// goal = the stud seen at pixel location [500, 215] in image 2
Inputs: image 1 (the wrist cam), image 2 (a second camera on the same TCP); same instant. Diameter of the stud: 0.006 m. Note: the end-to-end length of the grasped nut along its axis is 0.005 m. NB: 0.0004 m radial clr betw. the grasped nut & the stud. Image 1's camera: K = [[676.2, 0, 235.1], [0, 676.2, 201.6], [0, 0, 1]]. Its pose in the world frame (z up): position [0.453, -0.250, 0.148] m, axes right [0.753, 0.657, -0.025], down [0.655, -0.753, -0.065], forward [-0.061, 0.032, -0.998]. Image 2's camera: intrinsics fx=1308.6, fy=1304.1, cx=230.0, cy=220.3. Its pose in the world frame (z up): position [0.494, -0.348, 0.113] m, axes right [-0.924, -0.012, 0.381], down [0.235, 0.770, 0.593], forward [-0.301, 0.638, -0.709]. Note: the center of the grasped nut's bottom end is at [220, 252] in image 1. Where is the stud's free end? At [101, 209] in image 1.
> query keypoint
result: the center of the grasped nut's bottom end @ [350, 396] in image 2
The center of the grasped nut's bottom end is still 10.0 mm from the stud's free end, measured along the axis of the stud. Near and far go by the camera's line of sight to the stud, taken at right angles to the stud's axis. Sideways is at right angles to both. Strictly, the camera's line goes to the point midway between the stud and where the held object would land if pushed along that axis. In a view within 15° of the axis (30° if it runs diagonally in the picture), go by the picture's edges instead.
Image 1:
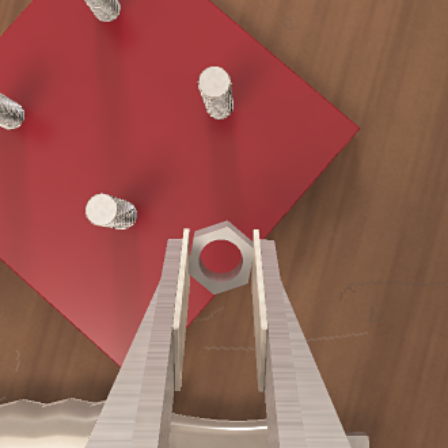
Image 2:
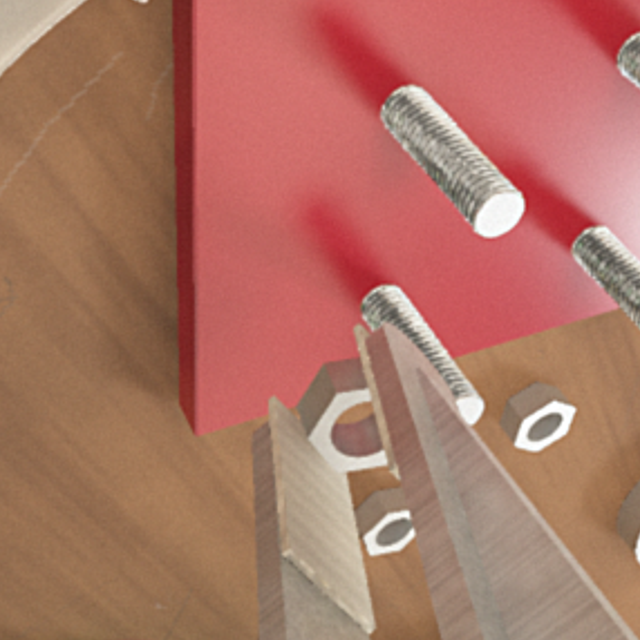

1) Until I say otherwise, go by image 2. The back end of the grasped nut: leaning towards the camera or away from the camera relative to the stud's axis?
Towards
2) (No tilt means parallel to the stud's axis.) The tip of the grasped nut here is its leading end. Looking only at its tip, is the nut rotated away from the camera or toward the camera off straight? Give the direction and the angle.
Away from the camera, 13°
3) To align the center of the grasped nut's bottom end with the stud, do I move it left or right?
Right
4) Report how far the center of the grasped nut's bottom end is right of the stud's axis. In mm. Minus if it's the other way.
-22.8
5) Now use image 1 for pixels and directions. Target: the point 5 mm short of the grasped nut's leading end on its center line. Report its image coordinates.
[220, 260]
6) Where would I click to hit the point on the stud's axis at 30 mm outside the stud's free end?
[51, 197]
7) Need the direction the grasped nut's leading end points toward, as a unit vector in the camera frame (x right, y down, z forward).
[-0.02, -0.17, 0.98]
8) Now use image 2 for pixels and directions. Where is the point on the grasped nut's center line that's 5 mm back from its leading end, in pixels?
[365, 428]
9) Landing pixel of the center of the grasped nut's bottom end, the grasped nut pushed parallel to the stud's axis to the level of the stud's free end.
[307, 329]
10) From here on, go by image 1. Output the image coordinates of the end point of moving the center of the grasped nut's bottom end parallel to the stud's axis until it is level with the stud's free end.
[223, 252]
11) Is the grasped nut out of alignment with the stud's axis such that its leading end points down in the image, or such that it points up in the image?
Up
